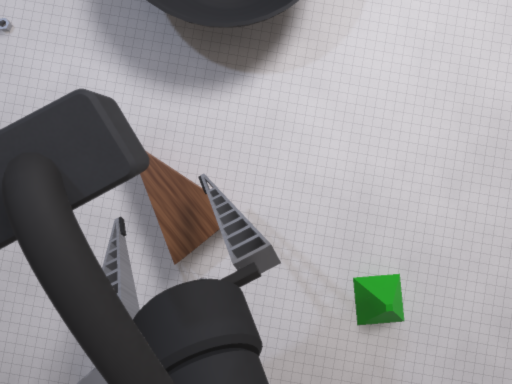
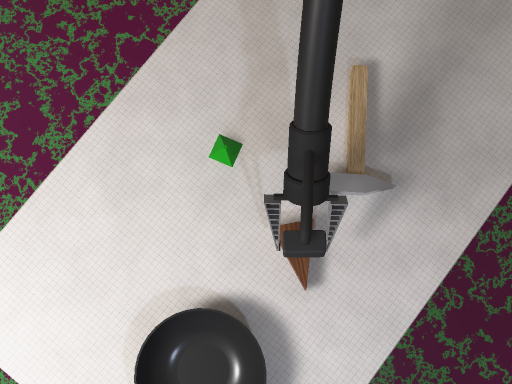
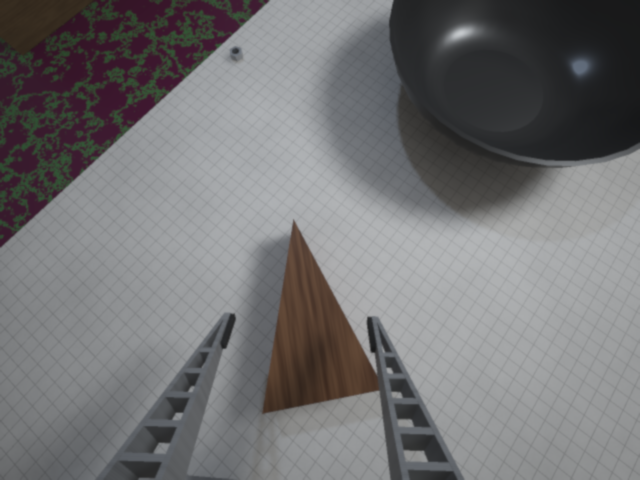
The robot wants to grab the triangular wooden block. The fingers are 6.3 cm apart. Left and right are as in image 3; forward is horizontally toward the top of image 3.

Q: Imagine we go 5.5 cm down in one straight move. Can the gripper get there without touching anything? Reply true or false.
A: false
